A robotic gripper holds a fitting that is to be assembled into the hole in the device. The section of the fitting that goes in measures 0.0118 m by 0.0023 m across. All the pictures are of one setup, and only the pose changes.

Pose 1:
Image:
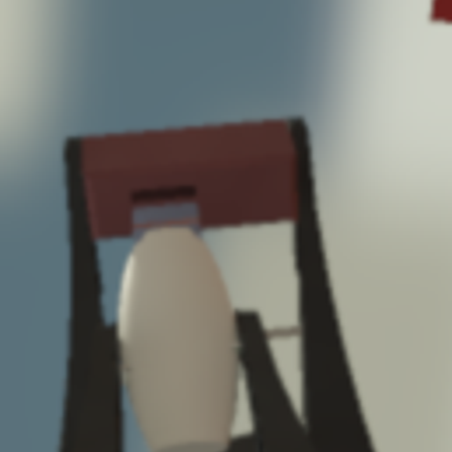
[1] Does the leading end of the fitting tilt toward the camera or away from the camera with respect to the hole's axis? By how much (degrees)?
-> 0 degrees
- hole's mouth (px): (163, 193)
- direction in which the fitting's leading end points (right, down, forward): [-0.12, -0.60, 0.79]

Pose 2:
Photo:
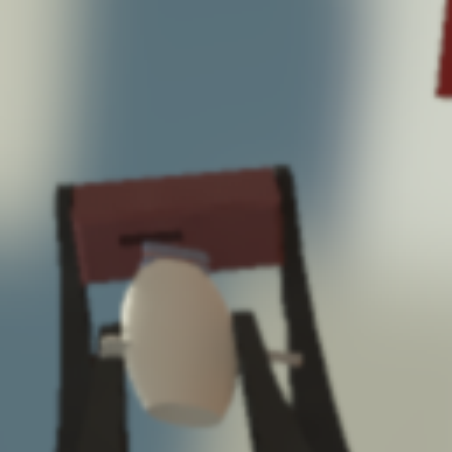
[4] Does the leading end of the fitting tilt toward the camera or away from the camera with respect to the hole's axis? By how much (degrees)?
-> 9 degrees away
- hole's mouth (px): (151, 238)
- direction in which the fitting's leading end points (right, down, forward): [-0.09, -0.42, 0.90]
